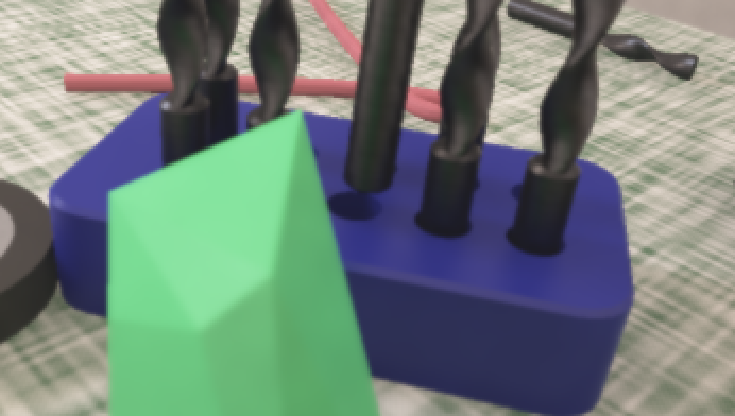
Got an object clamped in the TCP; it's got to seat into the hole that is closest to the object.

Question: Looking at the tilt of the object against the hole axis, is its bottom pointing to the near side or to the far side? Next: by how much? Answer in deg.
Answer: near side, 4°

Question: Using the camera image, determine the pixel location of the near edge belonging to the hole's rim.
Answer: (352, 220)

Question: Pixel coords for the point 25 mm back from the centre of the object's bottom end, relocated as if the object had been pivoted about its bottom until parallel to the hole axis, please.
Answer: (383, 38)

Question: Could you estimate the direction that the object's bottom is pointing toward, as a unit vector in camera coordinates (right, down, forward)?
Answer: [-0.12, 0.87, 0.48]

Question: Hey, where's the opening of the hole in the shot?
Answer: (354, 205)

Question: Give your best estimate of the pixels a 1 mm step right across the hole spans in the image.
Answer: 5.9

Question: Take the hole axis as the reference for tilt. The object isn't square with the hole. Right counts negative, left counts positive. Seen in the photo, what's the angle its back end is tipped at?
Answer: -2°

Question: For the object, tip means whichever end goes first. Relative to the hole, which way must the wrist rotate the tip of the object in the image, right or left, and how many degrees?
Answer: Right, 2 degrees

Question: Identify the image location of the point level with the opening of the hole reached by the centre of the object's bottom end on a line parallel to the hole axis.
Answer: (364, 210)

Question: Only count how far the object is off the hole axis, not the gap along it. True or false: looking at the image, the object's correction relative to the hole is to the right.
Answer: False

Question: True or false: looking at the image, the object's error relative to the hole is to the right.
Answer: True

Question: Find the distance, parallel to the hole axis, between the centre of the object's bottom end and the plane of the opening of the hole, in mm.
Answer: 5 mm

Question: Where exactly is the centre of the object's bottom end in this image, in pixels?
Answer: (366, 185)
